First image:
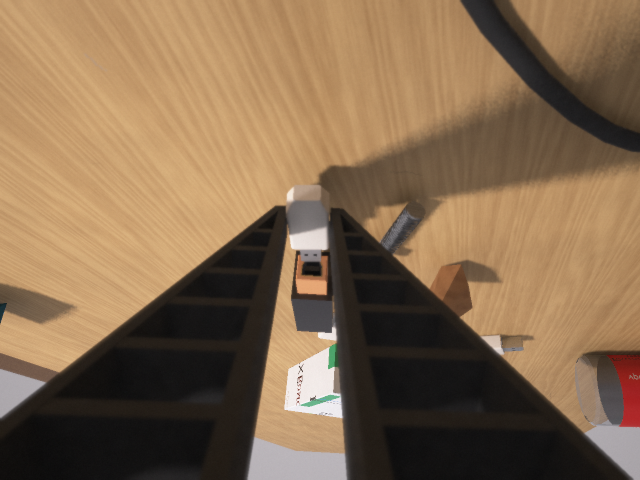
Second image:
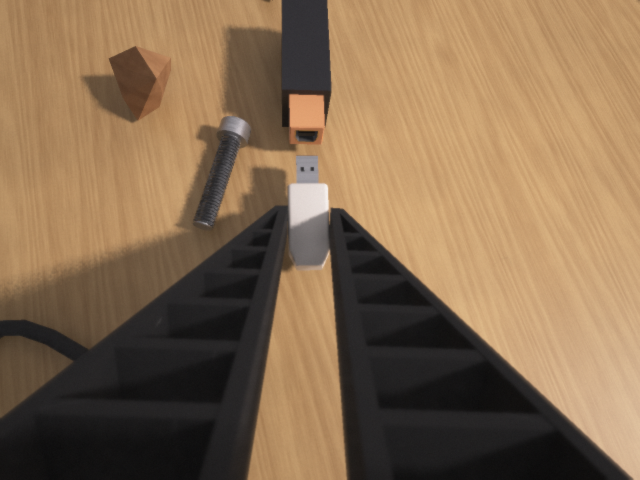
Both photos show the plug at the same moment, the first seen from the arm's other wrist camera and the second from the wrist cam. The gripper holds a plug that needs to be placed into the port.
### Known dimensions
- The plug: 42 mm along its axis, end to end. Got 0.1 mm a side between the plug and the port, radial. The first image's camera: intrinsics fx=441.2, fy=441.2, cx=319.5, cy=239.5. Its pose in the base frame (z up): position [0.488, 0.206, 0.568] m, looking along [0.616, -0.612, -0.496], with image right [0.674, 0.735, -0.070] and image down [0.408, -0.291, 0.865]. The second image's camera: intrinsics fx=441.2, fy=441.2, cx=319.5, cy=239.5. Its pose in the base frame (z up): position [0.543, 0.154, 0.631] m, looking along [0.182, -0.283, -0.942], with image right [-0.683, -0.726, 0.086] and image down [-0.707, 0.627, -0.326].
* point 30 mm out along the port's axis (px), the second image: (308, 209)

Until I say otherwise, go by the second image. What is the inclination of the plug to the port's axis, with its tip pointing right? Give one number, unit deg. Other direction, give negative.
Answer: 0
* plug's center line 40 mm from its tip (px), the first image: (307, 196)
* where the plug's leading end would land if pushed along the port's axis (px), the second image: (306, 138)

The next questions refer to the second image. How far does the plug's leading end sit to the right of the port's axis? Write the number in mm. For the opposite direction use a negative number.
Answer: 0

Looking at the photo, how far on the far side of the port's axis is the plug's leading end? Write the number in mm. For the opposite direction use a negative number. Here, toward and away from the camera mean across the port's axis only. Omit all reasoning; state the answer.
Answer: 2

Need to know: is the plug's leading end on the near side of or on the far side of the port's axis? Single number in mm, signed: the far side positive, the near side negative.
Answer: 2
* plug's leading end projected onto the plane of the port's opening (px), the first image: (312, 263)
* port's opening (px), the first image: (312, 267)
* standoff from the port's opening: 9 mm
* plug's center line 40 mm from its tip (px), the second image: (309, 262)
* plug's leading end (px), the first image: (311, 253)

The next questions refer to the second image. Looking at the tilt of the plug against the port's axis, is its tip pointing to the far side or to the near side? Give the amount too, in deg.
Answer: 0 deg
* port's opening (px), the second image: (306, 136)
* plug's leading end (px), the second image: (306, 160)
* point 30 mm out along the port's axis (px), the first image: (309, 231)
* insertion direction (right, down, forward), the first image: [0.02, 0.50, 0.87]
